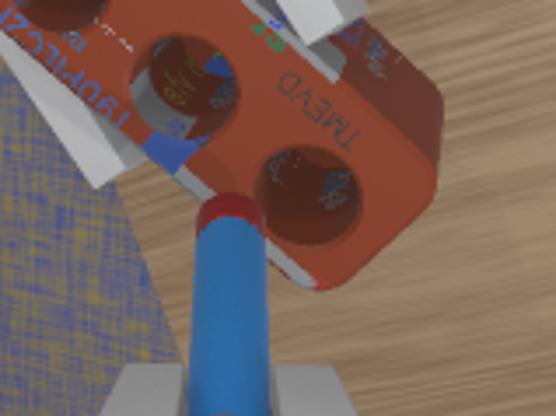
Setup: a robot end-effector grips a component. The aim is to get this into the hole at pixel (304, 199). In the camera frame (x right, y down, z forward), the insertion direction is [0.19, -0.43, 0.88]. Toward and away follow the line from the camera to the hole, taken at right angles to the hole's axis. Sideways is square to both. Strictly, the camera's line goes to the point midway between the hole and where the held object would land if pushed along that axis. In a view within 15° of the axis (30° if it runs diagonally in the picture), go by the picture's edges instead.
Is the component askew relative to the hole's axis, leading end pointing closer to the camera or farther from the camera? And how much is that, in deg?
closer, 4.3°

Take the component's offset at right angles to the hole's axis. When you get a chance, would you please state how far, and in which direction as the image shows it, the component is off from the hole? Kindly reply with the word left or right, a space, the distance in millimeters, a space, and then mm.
left 11.8 mm

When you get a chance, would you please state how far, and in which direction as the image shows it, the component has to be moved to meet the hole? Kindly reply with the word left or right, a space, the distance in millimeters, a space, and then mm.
right 11.8 mm

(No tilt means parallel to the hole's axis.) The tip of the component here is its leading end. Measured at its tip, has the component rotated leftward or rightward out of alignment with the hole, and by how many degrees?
Leftward, 13.6°

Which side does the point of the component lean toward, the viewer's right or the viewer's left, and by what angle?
The viewer's left, 13.6°

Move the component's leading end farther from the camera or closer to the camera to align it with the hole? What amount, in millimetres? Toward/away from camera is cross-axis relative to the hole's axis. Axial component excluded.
closer, 7.3 mm

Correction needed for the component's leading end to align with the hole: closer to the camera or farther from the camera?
closer
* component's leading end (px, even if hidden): [230, 218]
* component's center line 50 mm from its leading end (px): [229, 391]
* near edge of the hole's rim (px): [325, 153]
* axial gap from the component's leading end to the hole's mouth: 6.1 mm
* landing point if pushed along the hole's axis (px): [236, 206]
